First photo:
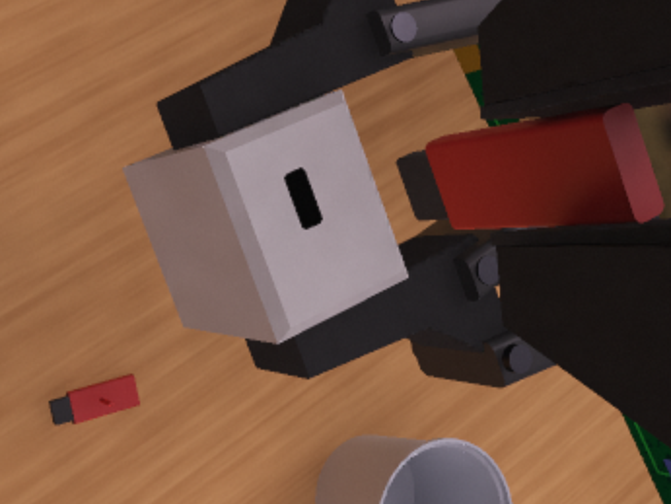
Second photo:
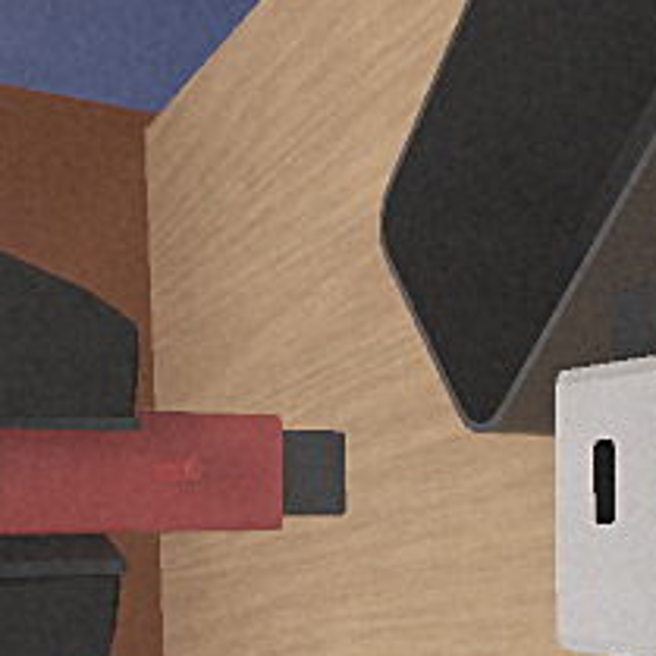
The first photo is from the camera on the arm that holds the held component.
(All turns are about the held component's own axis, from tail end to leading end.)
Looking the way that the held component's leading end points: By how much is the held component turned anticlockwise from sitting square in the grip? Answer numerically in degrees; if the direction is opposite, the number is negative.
17.6
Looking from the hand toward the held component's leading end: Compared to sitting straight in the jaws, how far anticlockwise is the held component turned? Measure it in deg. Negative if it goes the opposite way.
17.6
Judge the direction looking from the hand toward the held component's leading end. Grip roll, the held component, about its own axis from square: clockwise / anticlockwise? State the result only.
Anticlockwise
